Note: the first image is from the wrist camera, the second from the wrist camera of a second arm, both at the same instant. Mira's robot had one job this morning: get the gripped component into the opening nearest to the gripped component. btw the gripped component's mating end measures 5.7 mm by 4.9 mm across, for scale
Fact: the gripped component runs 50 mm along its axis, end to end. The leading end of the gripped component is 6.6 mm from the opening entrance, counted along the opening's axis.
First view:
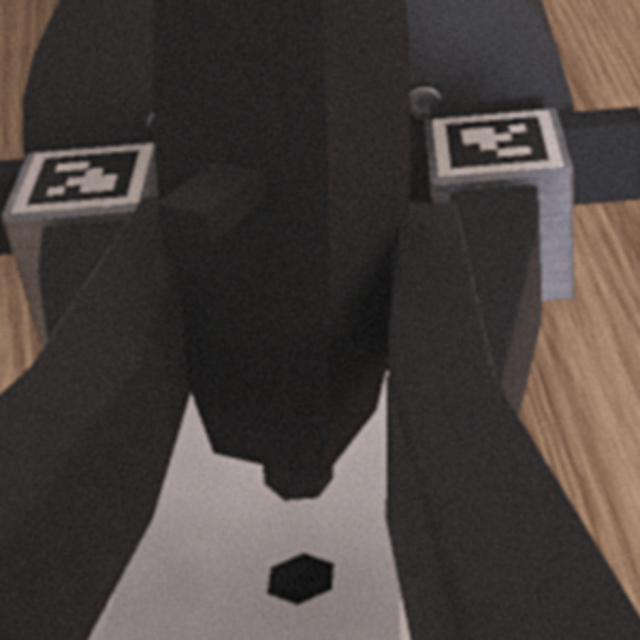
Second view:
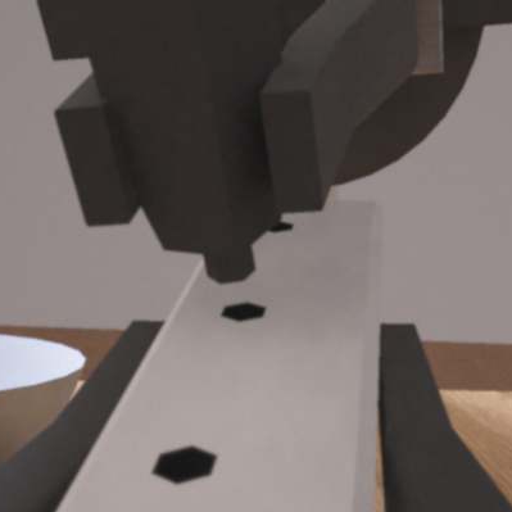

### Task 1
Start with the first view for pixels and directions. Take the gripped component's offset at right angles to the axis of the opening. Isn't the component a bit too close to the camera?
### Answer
No
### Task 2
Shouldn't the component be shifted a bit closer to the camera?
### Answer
Yes
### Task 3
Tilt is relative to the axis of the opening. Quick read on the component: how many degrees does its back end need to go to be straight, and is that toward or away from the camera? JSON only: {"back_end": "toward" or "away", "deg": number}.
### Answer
{"back_end": "toward", "deg": 4}
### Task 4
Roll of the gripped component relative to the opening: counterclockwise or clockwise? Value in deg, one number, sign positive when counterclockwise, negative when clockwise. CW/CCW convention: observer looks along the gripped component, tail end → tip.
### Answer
-21
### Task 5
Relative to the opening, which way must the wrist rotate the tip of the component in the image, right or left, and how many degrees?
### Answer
Right, 6 degrees
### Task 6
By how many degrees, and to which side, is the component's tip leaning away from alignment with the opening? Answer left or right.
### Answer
6 degrees, left
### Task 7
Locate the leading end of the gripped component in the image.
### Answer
(299, 482)
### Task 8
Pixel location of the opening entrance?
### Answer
(300, 578)
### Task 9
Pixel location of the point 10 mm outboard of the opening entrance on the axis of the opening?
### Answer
(284, 482)
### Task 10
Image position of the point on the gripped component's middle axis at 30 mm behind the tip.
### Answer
(288, 130)
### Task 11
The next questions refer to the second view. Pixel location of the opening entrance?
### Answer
(243, 311)
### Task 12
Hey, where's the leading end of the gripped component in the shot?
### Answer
(231, 274)
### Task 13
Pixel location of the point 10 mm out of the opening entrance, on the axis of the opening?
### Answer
(239, 233)
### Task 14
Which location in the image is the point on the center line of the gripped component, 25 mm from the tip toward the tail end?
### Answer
(188, 44)
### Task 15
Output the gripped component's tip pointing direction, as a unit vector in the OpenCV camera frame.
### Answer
[0.08, 0.83, 0.55]
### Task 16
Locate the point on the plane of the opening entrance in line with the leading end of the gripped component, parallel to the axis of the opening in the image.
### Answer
(235, 325)
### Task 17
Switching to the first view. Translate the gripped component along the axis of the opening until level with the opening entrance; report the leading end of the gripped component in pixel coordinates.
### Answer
(309, 543)
